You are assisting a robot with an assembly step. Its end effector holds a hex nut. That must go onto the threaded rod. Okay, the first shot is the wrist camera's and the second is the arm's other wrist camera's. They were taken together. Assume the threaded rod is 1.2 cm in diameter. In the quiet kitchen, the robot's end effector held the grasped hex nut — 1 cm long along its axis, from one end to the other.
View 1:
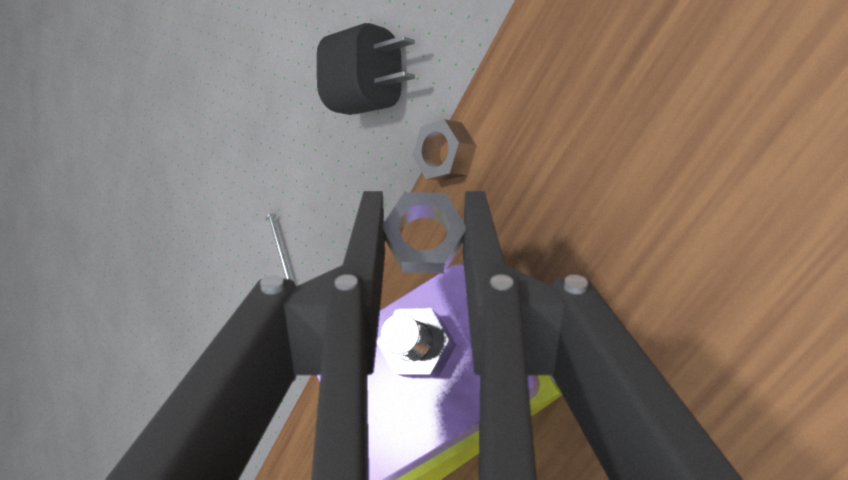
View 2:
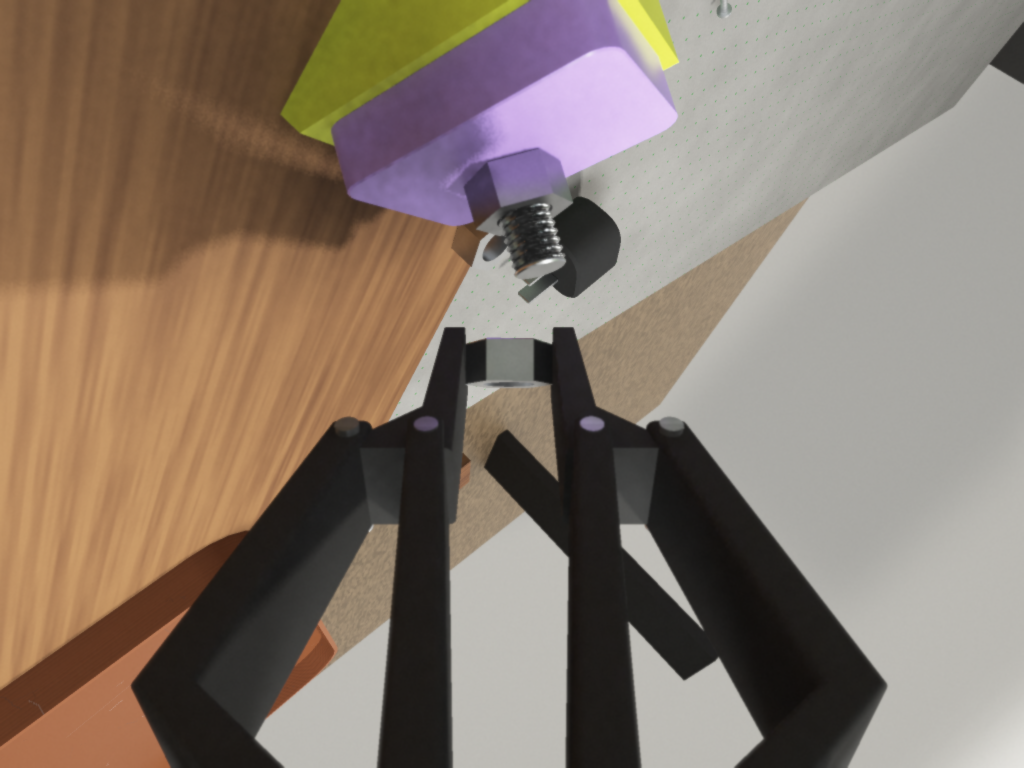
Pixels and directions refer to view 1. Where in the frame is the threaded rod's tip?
[399, 333]
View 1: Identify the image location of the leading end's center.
[424, 239]
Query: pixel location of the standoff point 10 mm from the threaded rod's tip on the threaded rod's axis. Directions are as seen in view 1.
[387, 326]
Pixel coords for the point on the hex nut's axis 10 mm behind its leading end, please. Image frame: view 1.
[424, 227]
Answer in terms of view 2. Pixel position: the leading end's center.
[508, 343]
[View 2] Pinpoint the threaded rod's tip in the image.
[540, 270]
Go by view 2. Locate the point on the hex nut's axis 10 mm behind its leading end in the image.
[508, 383]
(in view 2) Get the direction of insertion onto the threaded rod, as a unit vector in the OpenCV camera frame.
[-0.28, -0.96, 0.09]
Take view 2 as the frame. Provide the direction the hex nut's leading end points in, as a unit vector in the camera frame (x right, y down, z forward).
[0.00, -1.00, 0.10]
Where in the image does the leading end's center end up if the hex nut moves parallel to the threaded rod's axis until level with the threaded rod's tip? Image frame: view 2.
[497, 305]
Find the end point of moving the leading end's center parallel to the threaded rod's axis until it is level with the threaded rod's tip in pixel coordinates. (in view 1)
[433, 250]
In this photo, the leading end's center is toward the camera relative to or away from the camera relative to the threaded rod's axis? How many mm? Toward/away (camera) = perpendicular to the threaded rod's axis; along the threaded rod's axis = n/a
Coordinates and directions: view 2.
22.8 mm away
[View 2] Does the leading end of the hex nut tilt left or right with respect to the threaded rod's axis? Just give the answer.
Right
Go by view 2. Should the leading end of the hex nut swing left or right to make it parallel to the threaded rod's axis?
Left
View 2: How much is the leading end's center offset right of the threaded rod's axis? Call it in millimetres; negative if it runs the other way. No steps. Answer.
-11.9
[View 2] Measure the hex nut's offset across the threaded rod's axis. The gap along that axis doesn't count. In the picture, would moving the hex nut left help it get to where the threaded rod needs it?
No
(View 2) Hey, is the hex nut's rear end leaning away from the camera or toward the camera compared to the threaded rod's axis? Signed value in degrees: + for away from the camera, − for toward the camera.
-1
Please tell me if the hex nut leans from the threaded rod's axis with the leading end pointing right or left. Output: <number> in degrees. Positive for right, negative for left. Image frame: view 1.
-16
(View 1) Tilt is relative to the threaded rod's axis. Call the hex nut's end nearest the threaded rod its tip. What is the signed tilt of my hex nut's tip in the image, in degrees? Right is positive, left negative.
-16°
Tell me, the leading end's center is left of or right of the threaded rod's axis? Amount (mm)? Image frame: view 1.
10.2 mm right
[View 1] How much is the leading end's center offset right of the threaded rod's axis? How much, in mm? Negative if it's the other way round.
10.2
